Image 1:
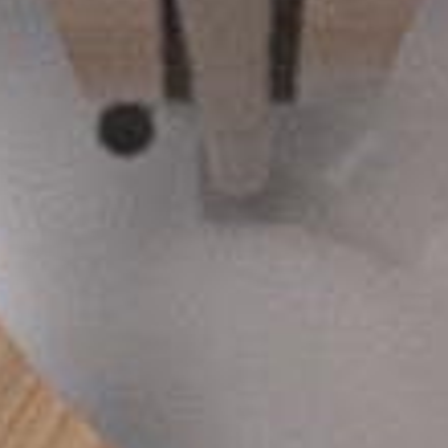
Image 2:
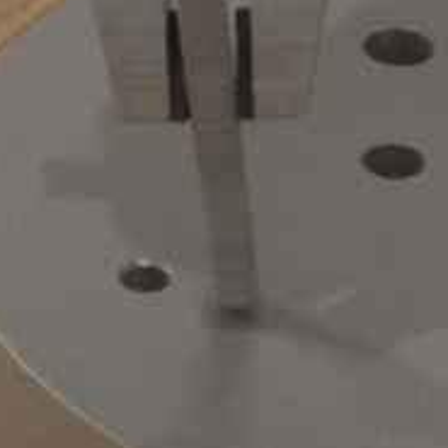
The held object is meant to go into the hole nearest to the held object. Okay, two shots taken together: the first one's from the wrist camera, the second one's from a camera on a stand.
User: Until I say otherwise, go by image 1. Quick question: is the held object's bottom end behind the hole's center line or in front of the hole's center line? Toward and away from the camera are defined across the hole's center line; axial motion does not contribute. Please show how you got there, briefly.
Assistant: Image 1: bottom at (240, 171), hole at (127, 126)
Image 2: bottom at (237, 299), hole at (145, 275)
Let g be the gap along the axis, d the offset away from image 1's camera, and s the offset to the right in image 1
s ≈ 14.2 mm
In image 1 it looks -5.2 mm out along the axis: 0.29 g + 0.94 d - 0.19 s = -5.2
In image 2 it looks -3.2 mm out along the axis: 0.81 g + 0.56 d - 0.14 s = -3.2
Solving: g = 0.4 mm, d = -2.8 mm
Final answer: In front

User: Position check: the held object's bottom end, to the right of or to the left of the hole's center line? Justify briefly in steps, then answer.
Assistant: Bottom at (240, 171), hole at (127, 126)
Gap along the axis ≈ 0.4 mm
Pushed straight in, it lands at (240, 172)
Its miss has a component of 120.4 px to the right
Scale that way ≈ 8.47 px/mm
Offset = 120.4 / 8.47 = 14.2 mm
Final answer: Right

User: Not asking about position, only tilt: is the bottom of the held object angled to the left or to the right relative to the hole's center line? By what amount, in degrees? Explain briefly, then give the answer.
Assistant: Bottom at (240, 171)
30 mm back along its center line: (231, 76)
If it were straight, that would be at (277, 86)
The difference has a component of 47.0 px to the left
At about 11.22 px/mm, that's 47.0 / 11.22 = 4.2 mm
Its rear end leans asin(4.2 / 30) = 8° that way, so its bottom points to the right
Final answer: 8° right

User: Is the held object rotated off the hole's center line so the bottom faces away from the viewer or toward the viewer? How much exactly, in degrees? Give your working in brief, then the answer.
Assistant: Bottom at (240, 171)
30 mm back along its center line: (231, 76)
If it were straight, that would be at (277, 86)
The difference has a component of 1.3 px away from the viewer
At about 10.5 px/mm, that's 1.3 / 10.5 = 0.1 mm
Its rear end leans asin(0.1 / 30) = 0° that way
Final answer: 0°
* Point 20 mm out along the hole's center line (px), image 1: (127, 67)
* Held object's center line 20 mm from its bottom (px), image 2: (222, 179)
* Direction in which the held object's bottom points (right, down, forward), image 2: [0.12, 0.80, 0.59]
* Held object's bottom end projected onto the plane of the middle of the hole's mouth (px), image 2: (237, 302)

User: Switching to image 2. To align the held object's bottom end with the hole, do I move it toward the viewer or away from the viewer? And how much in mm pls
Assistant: 5.8 mm away

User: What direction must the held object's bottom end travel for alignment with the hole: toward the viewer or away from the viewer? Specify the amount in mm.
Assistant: 5.8 mm away

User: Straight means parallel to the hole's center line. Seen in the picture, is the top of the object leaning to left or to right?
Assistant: left
